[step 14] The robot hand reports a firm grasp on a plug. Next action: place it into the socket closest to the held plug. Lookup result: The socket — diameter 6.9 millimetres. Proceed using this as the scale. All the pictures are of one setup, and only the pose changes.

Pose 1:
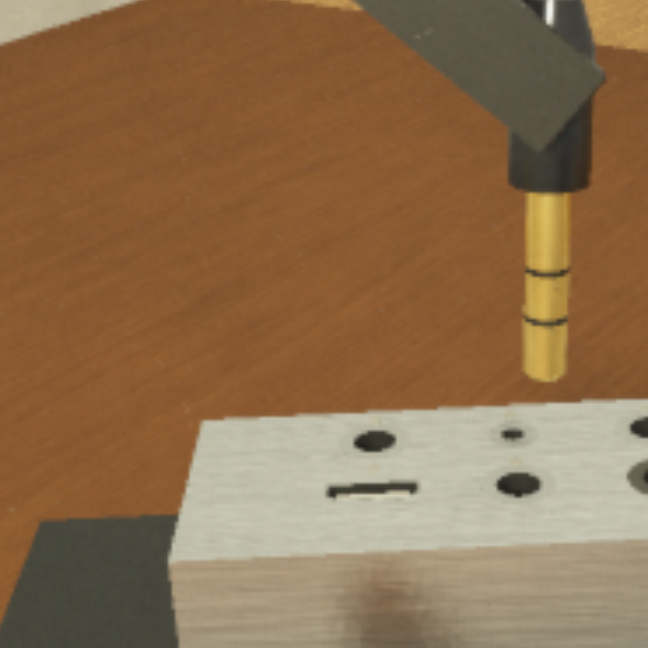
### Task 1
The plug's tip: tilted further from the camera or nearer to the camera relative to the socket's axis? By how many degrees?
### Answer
nearer, 4°
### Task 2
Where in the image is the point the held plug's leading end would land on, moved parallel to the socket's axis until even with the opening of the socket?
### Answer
(547, 486)

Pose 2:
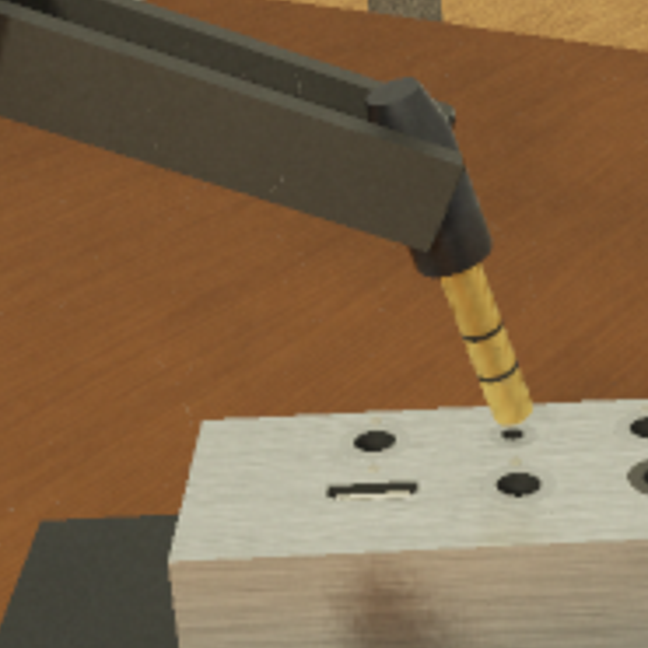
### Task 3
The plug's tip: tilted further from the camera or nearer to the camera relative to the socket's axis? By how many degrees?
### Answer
further, 7°
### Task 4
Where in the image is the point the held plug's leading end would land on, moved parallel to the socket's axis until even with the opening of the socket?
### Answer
(517, 476)

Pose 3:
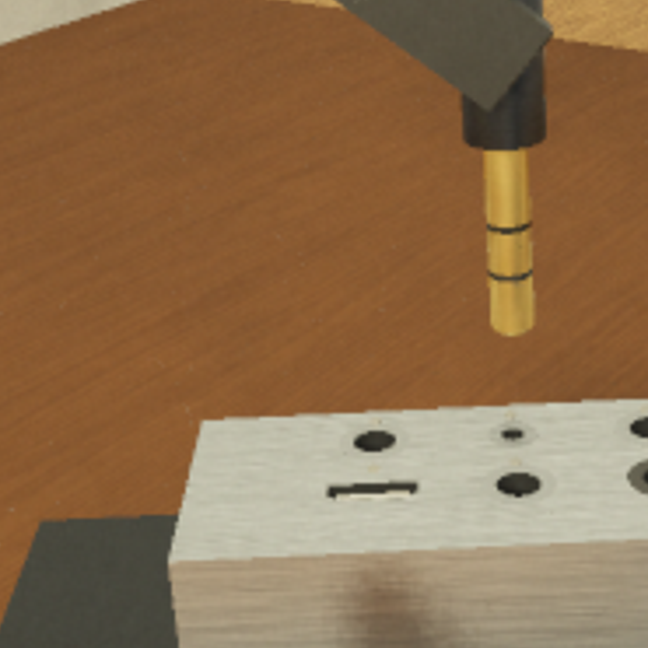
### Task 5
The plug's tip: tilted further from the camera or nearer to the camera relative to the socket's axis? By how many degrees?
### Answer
0°
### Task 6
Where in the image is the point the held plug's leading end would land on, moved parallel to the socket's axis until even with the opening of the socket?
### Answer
(518, 484)

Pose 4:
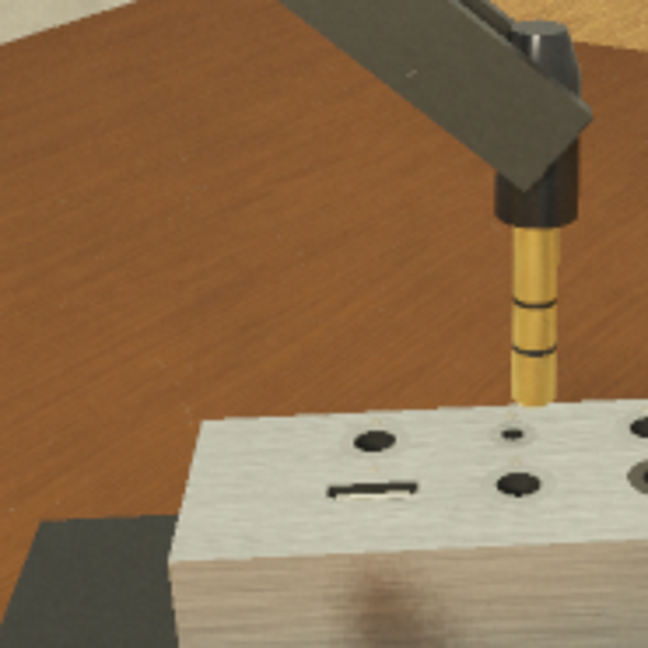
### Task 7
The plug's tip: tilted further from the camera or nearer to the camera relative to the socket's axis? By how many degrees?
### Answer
0°
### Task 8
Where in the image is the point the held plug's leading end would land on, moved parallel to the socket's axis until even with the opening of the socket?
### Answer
(536, 494)
